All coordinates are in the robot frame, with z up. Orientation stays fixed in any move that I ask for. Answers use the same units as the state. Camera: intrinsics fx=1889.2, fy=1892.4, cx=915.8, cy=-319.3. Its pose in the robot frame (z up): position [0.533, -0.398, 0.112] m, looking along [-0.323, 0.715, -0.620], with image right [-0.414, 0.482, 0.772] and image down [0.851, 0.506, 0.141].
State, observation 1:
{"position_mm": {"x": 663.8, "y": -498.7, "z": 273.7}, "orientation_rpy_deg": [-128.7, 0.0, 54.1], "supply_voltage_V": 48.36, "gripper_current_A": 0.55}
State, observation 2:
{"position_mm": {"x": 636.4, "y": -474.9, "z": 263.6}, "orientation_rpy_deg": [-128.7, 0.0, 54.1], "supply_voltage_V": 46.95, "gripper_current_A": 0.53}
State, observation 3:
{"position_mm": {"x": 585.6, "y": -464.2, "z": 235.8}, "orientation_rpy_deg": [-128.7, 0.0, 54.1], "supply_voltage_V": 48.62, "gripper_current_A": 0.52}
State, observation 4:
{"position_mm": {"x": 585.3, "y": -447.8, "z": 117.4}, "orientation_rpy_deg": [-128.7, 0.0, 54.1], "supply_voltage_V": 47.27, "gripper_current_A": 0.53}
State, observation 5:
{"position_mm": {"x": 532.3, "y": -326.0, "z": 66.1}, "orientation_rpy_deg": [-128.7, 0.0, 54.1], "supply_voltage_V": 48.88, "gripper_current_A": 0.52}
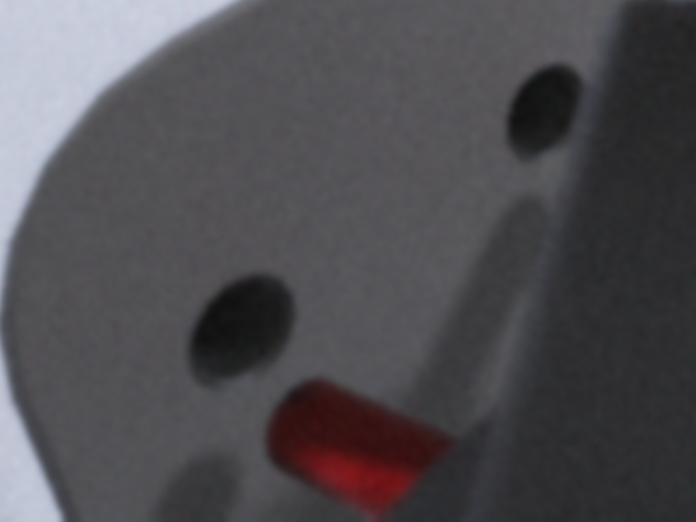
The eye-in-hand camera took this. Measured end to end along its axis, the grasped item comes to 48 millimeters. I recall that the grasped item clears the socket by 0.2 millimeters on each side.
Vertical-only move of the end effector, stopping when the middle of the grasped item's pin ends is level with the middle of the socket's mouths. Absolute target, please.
{"x": 532.3, "y": -326.0, "z": 62.8}
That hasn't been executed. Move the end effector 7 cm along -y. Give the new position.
{"x": 532.3, "y": -396.0, "z": 66.1}
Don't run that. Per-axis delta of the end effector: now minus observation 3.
{"x": -53.3, "y": 138.2, "z": -169.7}
